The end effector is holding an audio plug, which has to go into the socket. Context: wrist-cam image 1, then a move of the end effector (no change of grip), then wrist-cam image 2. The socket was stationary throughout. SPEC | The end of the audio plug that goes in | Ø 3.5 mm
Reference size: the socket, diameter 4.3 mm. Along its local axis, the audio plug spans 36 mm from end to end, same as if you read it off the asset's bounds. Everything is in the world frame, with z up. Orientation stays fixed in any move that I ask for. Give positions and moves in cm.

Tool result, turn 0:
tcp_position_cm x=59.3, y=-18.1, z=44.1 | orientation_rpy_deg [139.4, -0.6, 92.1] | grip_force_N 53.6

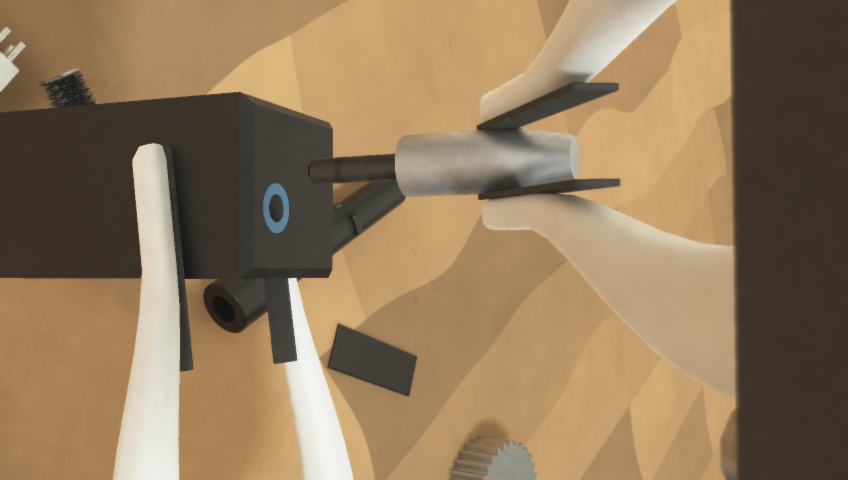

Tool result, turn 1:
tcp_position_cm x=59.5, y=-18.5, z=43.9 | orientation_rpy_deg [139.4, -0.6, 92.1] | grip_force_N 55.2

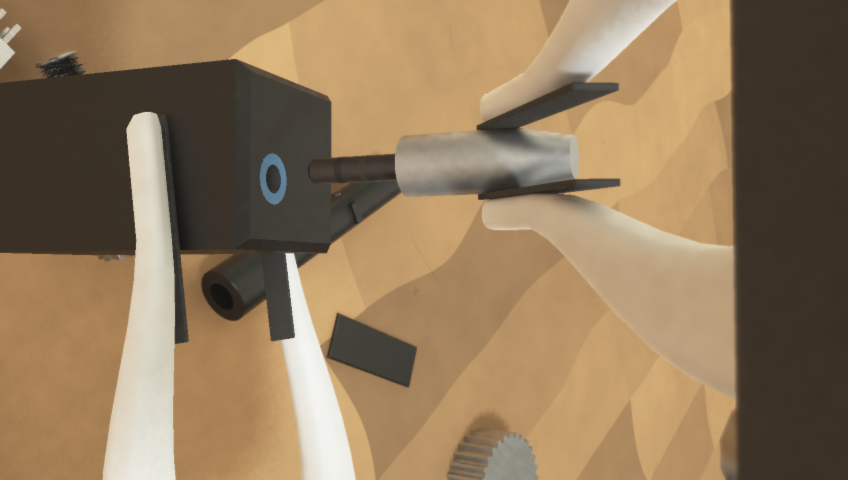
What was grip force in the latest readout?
55.2 N
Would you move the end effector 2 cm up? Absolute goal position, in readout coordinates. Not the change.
x=59.5, y=-18.5, z=45.9
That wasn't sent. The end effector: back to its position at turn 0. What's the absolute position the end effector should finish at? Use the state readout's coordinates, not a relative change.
x=59.3, y=-18.1, z=44.1
